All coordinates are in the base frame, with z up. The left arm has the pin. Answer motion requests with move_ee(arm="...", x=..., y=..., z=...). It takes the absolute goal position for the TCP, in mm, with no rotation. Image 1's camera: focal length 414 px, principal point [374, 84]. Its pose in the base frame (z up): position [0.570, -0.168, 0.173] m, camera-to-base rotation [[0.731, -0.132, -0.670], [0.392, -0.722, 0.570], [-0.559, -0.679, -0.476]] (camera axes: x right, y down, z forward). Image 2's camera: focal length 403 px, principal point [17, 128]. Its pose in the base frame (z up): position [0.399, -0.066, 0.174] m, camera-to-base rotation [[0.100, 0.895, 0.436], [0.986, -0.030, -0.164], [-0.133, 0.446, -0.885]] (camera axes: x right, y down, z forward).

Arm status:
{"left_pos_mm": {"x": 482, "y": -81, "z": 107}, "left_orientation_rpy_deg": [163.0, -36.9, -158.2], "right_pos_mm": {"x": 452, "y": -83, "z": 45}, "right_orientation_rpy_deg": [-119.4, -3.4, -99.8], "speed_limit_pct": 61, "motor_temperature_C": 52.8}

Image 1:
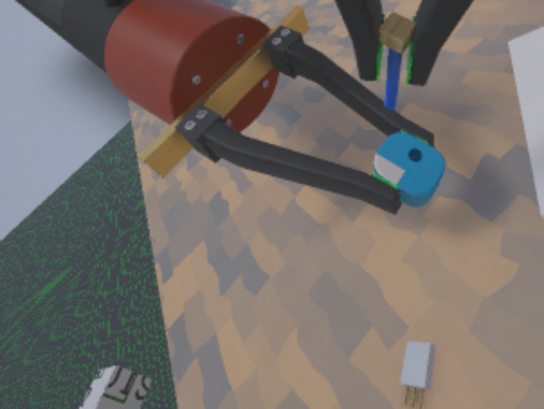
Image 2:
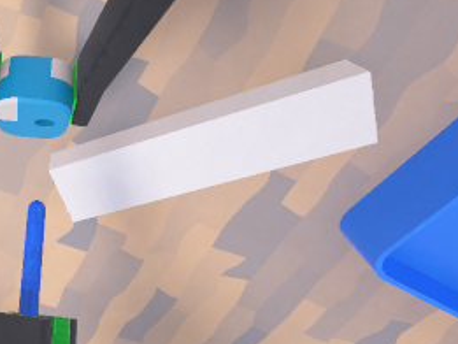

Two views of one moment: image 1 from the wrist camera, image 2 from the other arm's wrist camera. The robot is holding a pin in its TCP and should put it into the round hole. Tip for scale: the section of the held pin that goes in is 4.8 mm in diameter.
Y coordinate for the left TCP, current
-81 mm
